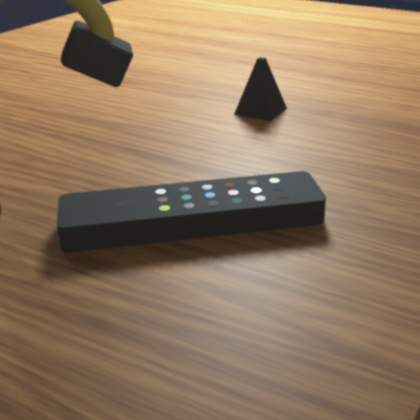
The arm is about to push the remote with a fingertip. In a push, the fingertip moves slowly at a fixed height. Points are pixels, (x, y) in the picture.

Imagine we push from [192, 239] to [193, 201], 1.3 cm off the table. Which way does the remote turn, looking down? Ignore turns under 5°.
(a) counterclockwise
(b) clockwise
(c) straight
c
